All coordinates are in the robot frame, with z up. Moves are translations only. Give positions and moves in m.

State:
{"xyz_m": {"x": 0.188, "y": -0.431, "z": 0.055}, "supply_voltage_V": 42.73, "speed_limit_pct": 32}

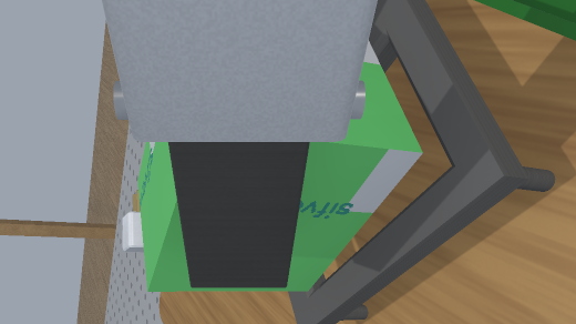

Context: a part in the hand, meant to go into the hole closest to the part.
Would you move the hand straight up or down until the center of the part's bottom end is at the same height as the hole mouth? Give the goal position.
{"x": 0.188, "y": -0.431, "z": 0.050}

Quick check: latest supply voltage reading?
42.73 V
